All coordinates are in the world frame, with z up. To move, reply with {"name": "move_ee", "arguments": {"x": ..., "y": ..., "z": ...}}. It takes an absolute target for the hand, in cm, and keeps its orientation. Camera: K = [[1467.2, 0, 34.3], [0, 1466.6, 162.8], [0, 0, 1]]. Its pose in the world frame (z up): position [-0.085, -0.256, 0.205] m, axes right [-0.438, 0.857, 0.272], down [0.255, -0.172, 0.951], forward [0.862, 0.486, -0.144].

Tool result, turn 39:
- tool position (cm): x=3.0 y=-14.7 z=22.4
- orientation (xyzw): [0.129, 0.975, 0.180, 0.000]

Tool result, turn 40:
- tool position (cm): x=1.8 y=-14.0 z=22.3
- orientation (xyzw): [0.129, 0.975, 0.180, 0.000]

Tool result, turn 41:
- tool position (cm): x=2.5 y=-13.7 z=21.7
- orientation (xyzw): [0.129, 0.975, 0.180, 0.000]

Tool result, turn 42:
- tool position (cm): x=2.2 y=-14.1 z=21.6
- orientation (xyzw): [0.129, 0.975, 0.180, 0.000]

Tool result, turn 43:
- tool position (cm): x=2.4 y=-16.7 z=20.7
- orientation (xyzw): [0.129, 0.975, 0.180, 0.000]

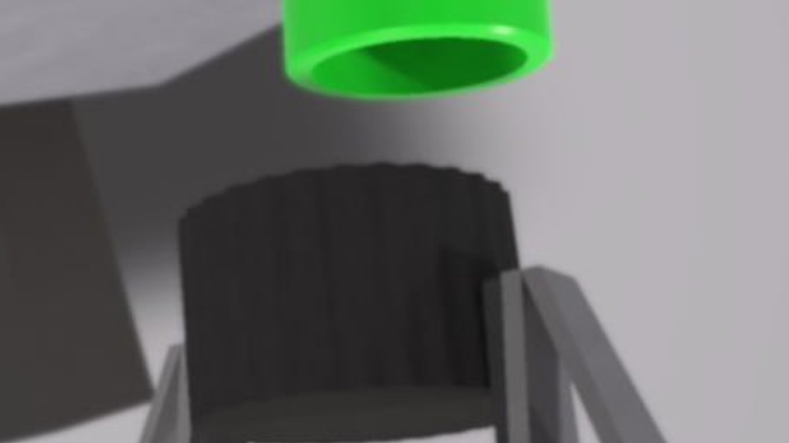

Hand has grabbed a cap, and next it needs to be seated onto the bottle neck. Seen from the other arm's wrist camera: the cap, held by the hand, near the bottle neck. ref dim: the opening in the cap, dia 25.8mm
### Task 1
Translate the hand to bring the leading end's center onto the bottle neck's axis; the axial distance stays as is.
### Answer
{"name": "move_ee", "arguments": {"x": 1.5, "y": -16.5, "z": 20.8}}
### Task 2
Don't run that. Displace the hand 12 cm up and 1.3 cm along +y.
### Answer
{"name": "move_ee", "arguments": {"x": 2.4, "y": -15.4, "z": 32.7}}
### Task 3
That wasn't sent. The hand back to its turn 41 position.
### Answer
{"name": "move_ee", "arguments": {"x": 2.5, "y": -13.7, "z": 21.7}}
